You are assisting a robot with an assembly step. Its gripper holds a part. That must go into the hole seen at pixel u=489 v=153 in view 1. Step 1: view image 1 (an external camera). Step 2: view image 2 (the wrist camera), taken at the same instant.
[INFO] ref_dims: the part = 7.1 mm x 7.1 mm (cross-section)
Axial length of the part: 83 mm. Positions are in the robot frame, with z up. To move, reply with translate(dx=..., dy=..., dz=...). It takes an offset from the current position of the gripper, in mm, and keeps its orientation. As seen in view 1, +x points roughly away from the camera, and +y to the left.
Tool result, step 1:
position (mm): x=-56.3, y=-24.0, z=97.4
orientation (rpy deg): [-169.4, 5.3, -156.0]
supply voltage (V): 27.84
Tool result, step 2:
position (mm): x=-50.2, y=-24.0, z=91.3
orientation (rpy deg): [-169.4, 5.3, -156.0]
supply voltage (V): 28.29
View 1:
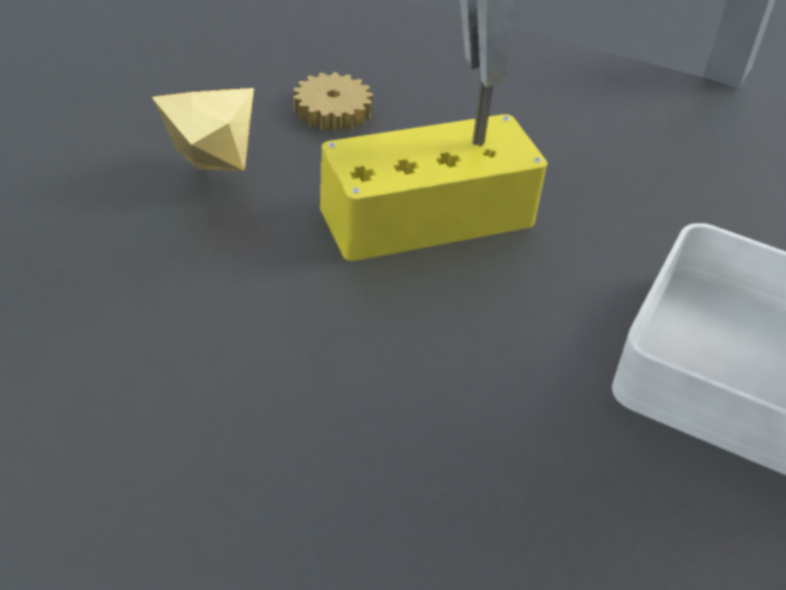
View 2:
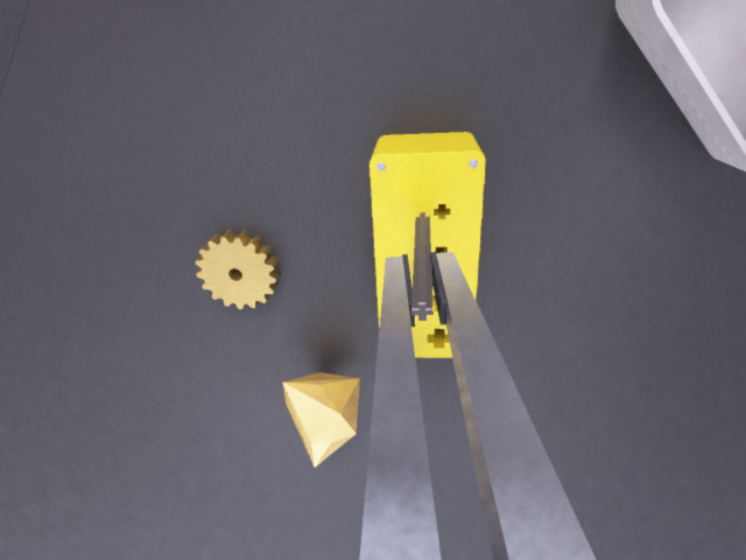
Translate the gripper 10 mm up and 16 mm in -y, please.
translate(dx=0.0, dy=-16.0, dz=10.0)
